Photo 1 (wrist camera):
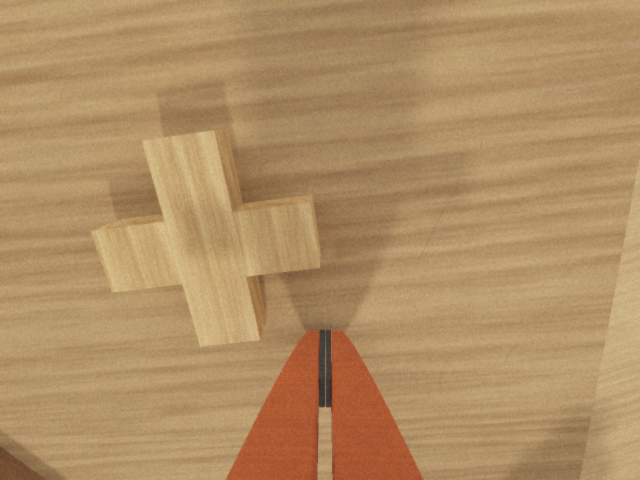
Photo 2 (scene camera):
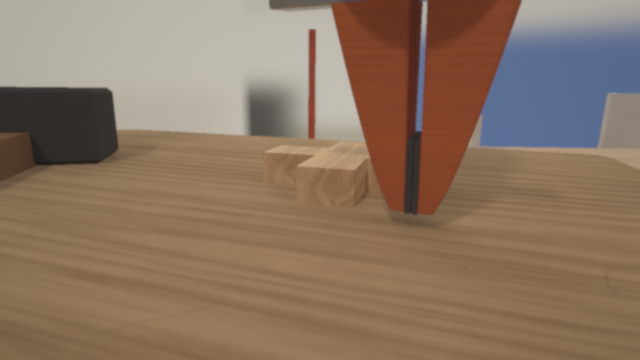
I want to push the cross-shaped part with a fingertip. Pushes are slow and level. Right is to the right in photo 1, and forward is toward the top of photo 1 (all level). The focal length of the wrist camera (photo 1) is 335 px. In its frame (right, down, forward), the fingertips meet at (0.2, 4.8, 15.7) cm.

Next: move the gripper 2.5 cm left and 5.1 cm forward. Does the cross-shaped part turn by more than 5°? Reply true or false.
true
